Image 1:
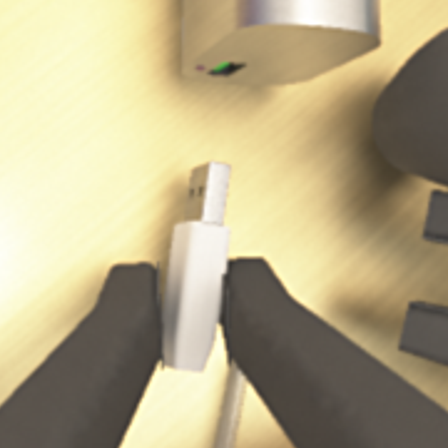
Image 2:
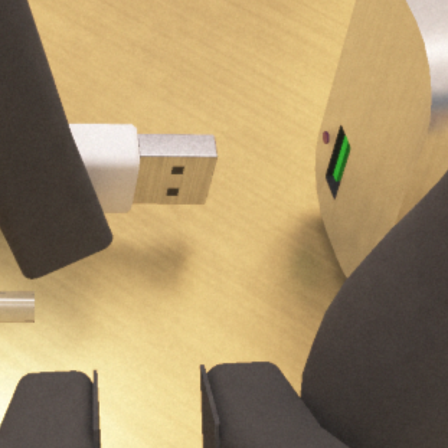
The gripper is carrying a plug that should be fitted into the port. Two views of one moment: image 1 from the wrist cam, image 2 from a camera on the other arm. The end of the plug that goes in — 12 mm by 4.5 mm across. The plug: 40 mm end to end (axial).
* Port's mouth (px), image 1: (226, 69)
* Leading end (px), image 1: (210, 166)
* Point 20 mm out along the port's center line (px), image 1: (224, 168)
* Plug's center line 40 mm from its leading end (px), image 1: (182, 367)
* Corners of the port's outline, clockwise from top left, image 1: (204, 74), (223, 61), (248, 64), (228, 76)
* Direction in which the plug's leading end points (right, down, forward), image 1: [0.15, -0.98, 0.16]
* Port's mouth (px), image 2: (337, 162)
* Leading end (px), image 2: (210, 170)
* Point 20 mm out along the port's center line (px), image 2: (212, 177)
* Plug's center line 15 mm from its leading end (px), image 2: (113, 169)
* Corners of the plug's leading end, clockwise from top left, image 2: (214, 133), (218, 156), (205, 205), (202, 182)
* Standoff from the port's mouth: 1.96 cm
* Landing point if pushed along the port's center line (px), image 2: (331, 155)
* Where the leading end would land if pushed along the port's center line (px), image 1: (212, 69)

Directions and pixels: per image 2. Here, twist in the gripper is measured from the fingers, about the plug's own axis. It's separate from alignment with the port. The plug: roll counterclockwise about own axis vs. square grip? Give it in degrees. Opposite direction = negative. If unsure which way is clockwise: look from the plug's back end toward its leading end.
-17

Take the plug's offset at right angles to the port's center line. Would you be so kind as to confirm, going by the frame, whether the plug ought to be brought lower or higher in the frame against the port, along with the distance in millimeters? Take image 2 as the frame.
Lower, 1.2 mm

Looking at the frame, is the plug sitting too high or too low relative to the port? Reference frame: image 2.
Too high

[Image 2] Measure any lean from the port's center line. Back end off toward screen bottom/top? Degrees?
Toward screen top, 7°

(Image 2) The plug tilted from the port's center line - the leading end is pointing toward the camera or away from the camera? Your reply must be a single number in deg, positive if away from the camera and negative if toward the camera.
-3

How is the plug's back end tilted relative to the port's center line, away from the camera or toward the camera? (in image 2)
Away

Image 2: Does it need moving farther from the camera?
No.

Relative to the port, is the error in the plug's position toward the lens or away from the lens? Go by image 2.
Away from the lens
